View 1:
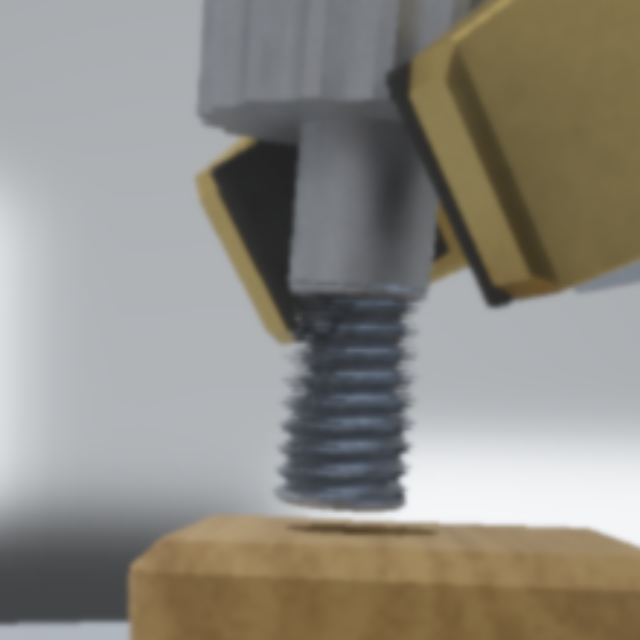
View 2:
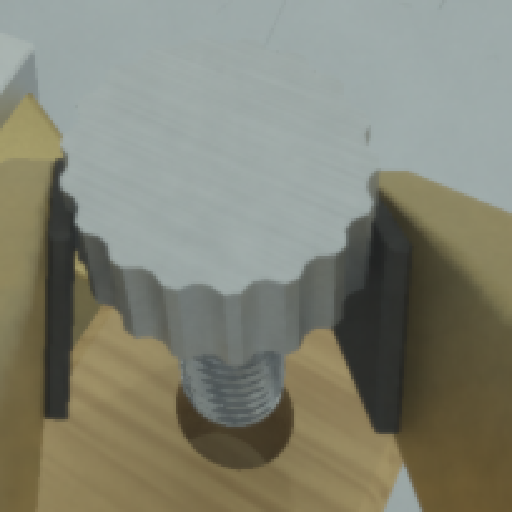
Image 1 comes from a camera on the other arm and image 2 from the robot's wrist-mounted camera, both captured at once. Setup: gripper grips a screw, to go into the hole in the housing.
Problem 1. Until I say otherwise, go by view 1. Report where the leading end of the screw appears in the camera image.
[340, 502]
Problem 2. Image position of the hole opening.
[361, 529]
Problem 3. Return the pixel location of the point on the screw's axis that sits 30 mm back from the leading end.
[378, 60]
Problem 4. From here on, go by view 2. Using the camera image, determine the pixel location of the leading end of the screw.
[232, 378]
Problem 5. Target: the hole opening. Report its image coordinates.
[234, 408]
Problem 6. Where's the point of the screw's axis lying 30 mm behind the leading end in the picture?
[218, 190]
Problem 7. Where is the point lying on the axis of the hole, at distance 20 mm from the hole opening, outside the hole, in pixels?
[252, 297]
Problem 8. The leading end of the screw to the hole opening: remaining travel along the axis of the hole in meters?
0.0020 m
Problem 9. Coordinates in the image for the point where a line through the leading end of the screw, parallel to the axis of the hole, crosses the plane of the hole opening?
[231, 388]
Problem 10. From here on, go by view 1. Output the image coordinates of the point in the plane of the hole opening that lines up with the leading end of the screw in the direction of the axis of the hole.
[339, 530]
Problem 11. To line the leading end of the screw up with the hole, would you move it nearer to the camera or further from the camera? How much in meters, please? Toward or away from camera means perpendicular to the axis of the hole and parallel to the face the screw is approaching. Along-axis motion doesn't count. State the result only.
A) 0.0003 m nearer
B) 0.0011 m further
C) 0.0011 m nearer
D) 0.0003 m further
B
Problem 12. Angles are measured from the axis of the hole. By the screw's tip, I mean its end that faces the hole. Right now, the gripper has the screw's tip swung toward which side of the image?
Left
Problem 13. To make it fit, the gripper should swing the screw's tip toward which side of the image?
Right
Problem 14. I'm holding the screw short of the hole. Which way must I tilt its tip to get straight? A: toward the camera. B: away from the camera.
A
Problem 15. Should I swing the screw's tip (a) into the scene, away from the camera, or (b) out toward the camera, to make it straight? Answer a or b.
b
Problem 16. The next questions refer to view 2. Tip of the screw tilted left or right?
Right
